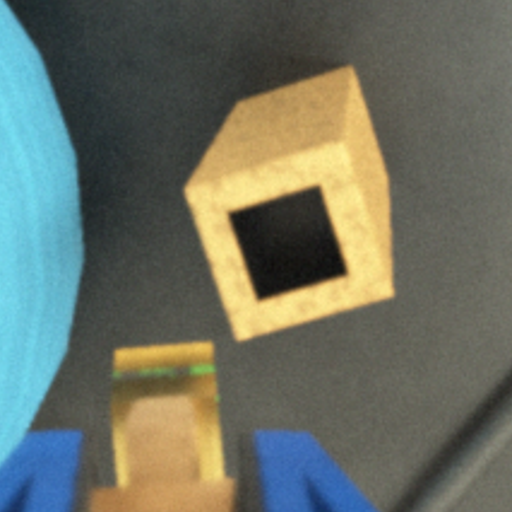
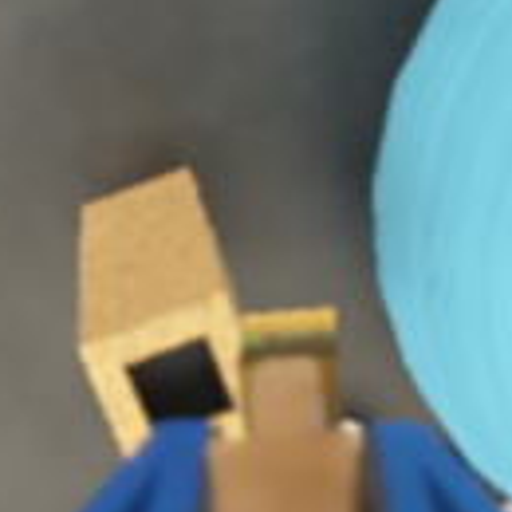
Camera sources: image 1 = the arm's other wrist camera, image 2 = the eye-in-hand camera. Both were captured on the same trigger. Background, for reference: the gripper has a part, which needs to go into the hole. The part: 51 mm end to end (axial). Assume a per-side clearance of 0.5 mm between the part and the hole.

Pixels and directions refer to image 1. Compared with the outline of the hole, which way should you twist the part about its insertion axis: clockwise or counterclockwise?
Twist it counterclockwise.

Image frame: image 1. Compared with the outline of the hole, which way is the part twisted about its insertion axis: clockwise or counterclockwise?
It's twisted clockwise.

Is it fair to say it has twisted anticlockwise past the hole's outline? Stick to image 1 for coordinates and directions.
No

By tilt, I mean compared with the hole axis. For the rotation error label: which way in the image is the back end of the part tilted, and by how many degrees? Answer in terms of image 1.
Right, 8°

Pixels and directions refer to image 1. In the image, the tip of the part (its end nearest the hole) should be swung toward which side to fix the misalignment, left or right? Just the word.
right

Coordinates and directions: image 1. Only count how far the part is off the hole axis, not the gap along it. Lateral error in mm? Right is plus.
-5.4 mm

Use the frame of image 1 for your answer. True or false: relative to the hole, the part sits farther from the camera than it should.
True
